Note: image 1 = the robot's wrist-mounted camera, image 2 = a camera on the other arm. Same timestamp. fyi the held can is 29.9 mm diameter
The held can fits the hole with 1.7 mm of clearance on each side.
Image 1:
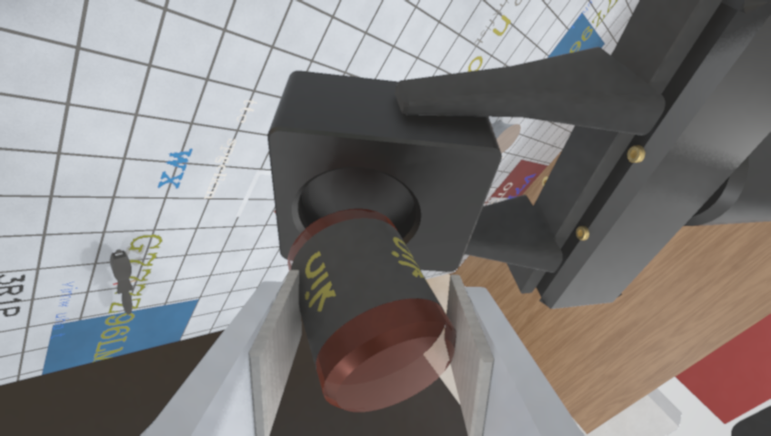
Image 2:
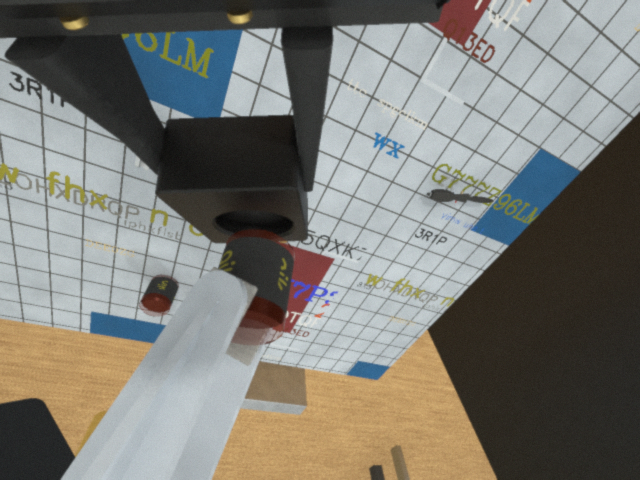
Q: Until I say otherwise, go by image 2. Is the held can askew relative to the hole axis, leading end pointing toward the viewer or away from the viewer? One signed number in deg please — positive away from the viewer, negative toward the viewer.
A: +20
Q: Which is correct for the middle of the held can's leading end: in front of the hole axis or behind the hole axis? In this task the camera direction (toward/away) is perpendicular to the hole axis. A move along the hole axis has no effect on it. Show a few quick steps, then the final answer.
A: Image 2: leading end at (261, 248), hole at (255, 226)
Image 1: leading end at (342, 247), hole at (356, 218)
Let g be the gap along the axis, d the offset away from image 2's camera, and s the offset to the right in image 2
s ≈ 3.2 mm
In image 2 it looks 9.5 mm out along the axis: 0.94 g + 0.35 d = 9.5
In image 1 it looks -3.3 mm across the axis (right is positive): -0.97 d - 0.24 s = -3.3
Solving: g = 9.1 mm, d = 2.6 mm
Answer: Behind
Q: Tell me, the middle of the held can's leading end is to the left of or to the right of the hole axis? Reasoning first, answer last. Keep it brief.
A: Leading end at (261, 248), hole at (255, 226)
Gap along the axis ≈ 9.1 mm
Pushed straight in, it lands at (262, 229)
Its miss has a component of 7.4 px to the right
Scale that way ≈ 2.29 px/mm
Offset = 7.4 / 2.29 = 3.2 mm
Answer: Right
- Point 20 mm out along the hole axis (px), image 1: (352, 275)
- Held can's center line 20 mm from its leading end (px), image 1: (367, 305)
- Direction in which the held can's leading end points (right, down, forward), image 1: [-0.37, -0.63, 0.68]
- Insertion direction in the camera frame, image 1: [0.00, -0.71, 0.71]
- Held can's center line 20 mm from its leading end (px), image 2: (252, 288)
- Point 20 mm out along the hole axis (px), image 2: (253, 271)
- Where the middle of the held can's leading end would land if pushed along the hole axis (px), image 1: (344, 223)
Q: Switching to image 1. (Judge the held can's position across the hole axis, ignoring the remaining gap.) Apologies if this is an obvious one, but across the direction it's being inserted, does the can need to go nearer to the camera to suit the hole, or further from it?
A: nearer
